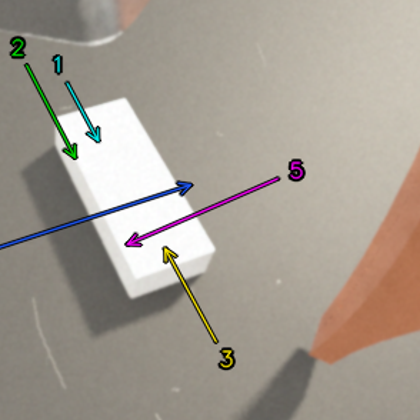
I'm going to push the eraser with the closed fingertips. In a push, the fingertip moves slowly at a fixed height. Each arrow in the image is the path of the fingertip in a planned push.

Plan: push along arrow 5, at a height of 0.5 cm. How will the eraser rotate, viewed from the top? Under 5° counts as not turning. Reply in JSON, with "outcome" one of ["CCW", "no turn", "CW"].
{"outcome": "CW"}
